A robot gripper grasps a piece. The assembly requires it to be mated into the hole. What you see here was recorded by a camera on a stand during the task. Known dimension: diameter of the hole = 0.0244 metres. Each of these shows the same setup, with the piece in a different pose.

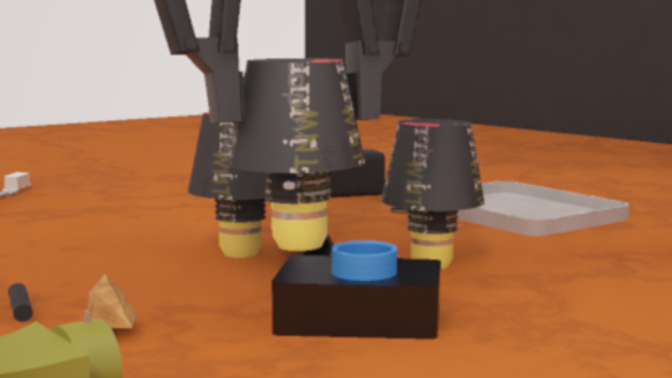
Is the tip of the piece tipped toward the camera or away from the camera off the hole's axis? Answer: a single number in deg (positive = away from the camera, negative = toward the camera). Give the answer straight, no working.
0
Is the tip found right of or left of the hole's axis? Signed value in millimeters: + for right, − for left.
-28.2

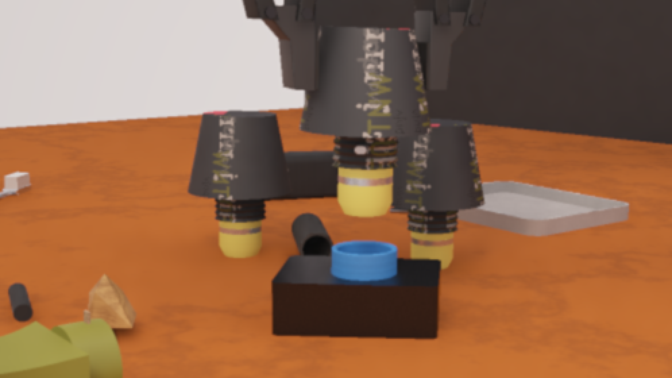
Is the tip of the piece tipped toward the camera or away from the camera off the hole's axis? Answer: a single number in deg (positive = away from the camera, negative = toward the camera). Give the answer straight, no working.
0
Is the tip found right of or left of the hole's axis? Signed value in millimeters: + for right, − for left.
0.0

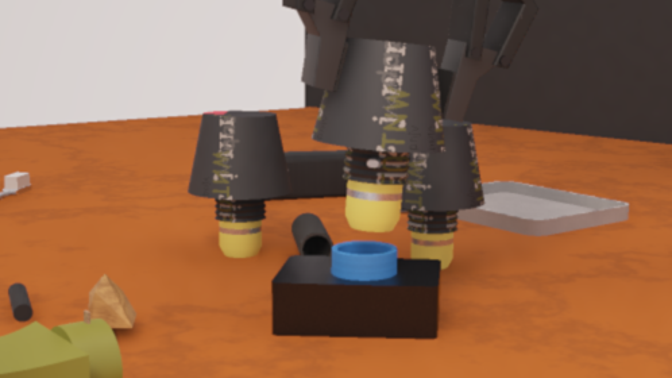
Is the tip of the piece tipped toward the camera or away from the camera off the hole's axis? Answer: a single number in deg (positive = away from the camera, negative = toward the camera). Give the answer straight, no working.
-1
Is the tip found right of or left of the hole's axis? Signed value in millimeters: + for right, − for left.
2.9

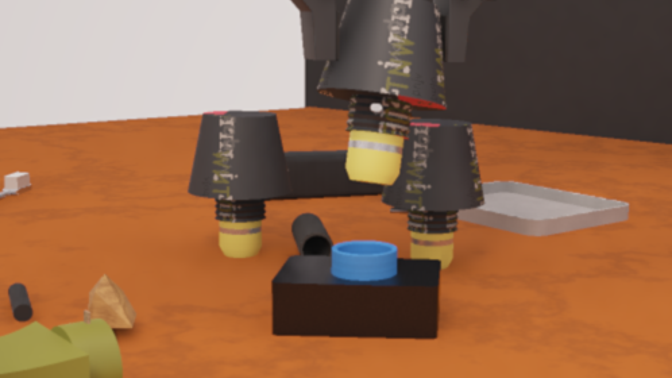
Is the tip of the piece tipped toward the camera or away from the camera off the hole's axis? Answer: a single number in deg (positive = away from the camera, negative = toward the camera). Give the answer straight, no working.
-11
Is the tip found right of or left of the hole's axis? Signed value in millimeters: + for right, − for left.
2.4

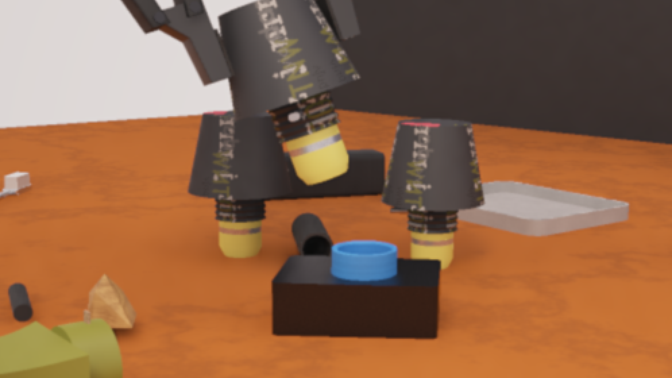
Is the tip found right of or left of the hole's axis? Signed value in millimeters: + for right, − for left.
-16.9

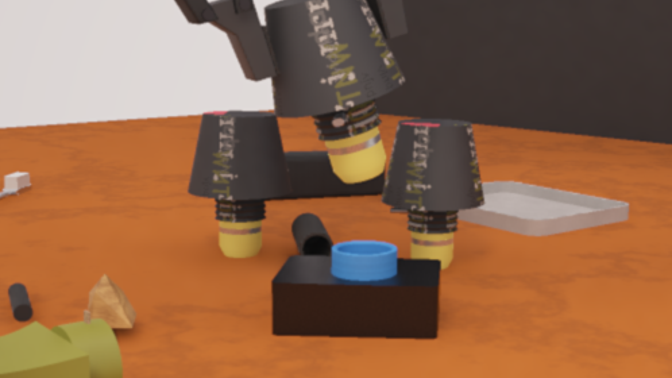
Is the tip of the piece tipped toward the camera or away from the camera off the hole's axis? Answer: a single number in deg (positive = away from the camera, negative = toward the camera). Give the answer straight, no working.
8
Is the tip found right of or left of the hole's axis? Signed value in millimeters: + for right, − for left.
-1.1

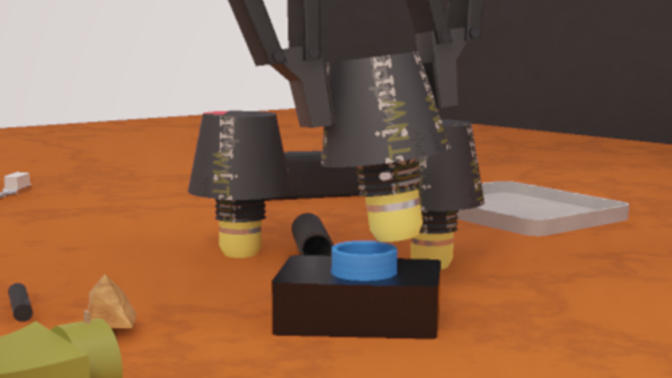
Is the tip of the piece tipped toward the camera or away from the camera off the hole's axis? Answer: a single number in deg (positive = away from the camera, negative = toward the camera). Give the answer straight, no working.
-2
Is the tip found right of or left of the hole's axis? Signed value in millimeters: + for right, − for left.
14.7
